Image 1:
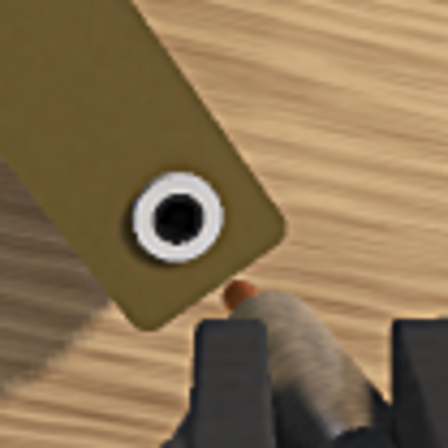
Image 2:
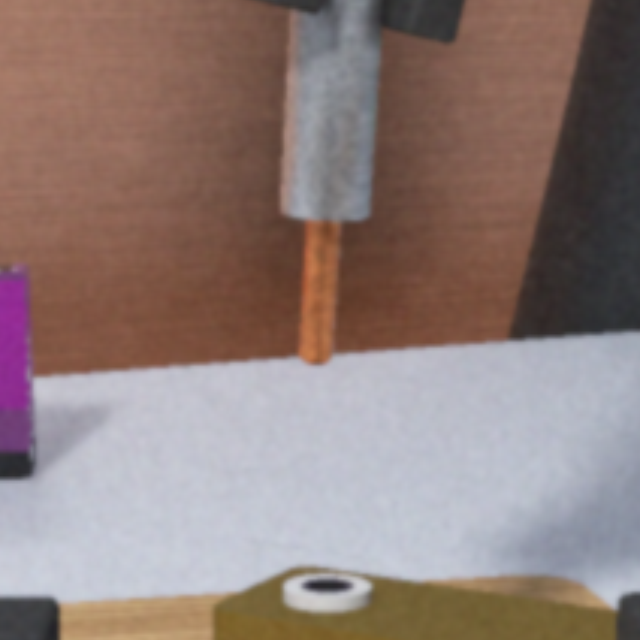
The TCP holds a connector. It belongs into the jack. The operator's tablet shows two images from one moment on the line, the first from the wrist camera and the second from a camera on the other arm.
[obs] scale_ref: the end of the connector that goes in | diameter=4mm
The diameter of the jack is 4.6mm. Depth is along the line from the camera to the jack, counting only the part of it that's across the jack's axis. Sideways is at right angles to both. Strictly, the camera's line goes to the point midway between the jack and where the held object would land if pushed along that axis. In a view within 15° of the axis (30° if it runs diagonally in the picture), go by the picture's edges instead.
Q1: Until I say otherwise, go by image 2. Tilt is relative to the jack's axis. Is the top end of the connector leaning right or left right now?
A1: Right
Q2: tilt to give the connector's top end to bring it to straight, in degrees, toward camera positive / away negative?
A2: -4.3°
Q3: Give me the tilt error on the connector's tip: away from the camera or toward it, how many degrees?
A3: Away from the camera, 4.3°
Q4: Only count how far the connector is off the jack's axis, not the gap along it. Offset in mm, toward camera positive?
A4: 1 mm
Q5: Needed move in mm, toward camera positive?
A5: -1 mm
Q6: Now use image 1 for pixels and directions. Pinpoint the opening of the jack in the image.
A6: (178, 219)
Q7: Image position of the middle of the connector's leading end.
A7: (238, 295)
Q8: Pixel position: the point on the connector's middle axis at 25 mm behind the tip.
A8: (285, 361)
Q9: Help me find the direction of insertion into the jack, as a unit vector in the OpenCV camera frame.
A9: [-0.21, -0.36, 0.91]
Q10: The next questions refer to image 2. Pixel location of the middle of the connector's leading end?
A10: (315, 362)
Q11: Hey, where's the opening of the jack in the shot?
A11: (327, 585)
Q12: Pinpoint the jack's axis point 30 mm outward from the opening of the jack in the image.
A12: (327, 346)
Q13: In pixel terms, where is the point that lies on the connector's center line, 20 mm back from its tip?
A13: (325, 195)
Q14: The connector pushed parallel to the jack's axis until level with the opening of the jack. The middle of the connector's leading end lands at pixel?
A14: (315, 588)
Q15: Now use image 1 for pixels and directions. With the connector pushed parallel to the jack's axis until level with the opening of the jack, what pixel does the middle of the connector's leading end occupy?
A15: (192, 216)
